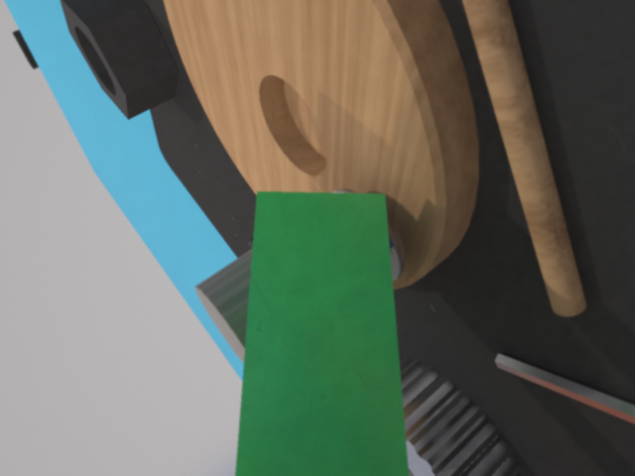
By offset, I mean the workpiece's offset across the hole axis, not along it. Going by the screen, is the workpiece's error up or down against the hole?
The error is down on the screen.
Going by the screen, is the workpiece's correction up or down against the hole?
The correction is up on the screen.
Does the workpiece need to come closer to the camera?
No.
